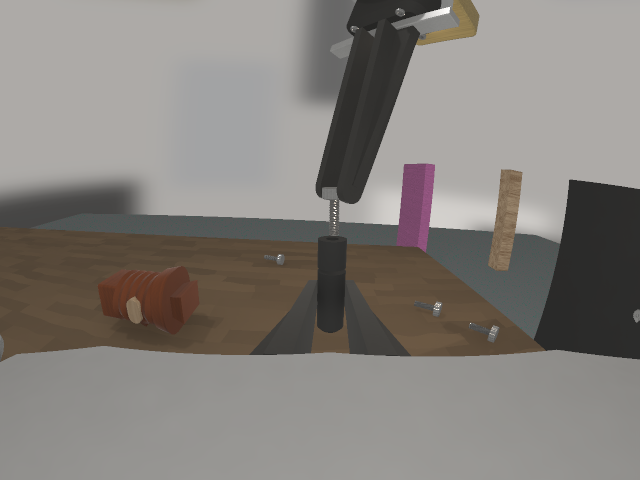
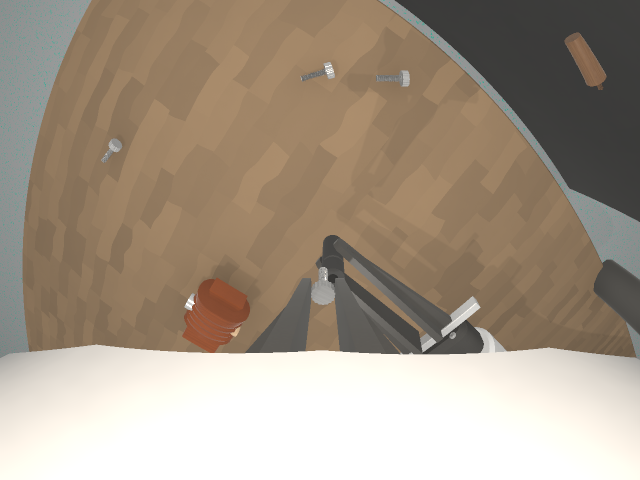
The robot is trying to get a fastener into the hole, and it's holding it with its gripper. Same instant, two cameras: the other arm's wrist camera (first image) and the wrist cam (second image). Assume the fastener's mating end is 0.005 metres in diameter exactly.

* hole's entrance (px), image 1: [332, 238]
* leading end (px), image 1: [333, 234]
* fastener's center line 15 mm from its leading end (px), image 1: [334, 203]
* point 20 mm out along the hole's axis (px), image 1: [333, 195]
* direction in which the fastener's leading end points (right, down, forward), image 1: [-0.01, 0.96, 0.26]
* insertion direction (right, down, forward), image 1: [-0.01, 0.97, 0.23]
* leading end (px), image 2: [323, 270]
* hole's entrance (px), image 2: [332, 278]
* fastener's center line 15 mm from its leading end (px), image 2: [323, 286]
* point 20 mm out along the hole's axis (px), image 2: [332, 300]
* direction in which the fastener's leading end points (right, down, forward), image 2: [0.01, -0.45, 0.89]
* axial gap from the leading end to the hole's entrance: 0.2 mm
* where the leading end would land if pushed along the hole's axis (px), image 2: [323, 270]
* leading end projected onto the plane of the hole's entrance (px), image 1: [333, 235]
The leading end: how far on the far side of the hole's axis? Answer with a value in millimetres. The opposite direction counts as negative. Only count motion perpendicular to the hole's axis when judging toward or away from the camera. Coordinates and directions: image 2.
-5.4
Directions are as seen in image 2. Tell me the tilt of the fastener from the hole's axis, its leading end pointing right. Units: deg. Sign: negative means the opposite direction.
-1.3
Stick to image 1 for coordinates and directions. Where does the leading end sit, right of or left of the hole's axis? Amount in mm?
0.6 mm right
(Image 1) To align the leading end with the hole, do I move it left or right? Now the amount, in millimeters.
0.6 mm left
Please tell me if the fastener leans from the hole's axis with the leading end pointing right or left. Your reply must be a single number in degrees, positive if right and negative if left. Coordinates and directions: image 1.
0.4
